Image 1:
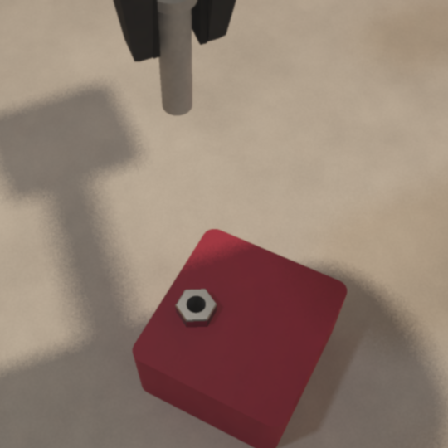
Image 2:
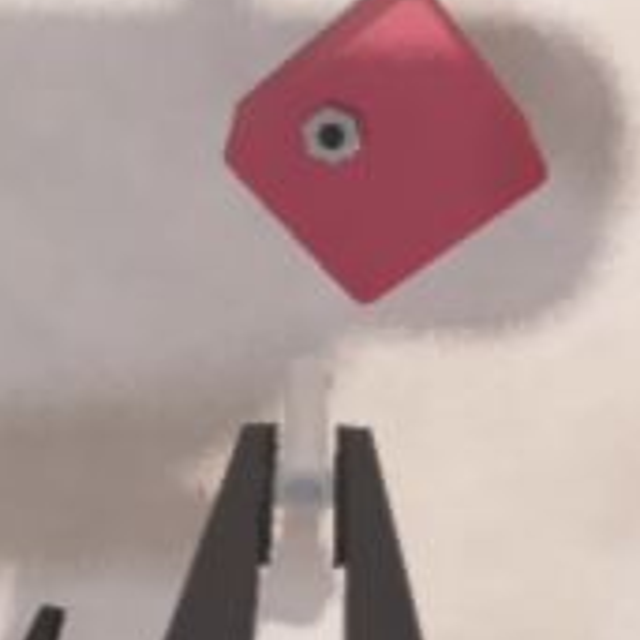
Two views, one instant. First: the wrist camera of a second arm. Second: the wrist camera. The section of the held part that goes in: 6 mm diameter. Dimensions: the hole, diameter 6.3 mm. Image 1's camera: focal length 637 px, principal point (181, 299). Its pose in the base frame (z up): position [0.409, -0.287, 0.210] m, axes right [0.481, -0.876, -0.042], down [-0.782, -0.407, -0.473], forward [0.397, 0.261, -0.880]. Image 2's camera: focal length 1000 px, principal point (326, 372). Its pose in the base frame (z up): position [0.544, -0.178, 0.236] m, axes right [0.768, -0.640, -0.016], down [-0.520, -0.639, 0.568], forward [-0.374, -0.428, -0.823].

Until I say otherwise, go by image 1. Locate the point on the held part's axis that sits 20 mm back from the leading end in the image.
(173, 16)
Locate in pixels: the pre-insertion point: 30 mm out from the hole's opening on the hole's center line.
(193, 253)
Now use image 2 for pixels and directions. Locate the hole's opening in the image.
(331, 136)
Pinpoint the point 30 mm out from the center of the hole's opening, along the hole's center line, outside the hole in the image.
(329, 195)
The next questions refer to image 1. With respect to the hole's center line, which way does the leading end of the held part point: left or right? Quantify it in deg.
left, 1°
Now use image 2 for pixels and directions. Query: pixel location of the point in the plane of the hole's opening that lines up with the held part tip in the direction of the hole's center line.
(320, 142)
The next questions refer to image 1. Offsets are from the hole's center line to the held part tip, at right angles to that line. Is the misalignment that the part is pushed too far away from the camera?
No
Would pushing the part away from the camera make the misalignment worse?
No
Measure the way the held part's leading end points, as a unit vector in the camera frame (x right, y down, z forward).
[0.03, 0.47, 0.88]
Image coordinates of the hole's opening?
(196, 304)
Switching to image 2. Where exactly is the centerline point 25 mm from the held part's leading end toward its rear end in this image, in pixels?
(304, 489)
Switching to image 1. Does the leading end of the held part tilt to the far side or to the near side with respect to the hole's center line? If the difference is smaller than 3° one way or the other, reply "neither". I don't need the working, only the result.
neither
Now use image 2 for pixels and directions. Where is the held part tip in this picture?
(307, 373)
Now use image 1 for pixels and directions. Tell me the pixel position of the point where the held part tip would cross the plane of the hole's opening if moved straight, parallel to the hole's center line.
(190, 310)
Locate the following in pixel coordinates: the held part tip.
(177, 104)
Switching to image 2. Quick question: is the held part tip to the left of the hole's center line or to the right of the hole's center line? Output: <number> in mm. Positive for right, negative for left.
-2.3
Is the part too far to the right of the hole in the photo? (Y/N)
N
